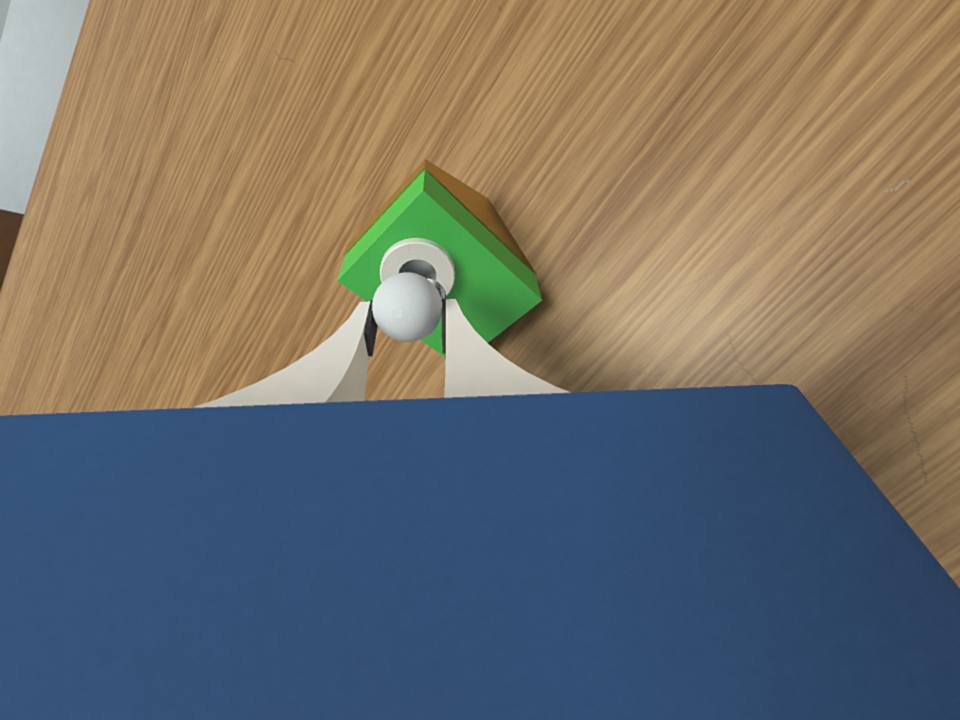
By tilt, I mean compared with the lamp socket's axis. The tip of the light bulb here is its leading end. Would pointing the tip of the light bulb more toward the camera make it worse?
No
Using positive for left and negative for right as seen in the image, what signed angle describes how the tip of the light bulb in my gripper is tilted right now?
-14°
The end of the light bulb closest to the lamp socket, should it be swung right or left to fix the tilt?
It should be swung left.
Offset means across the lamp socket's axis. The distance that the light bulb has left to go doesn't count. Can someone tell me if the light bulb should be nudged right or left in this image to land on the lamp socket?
It should be nudged left.
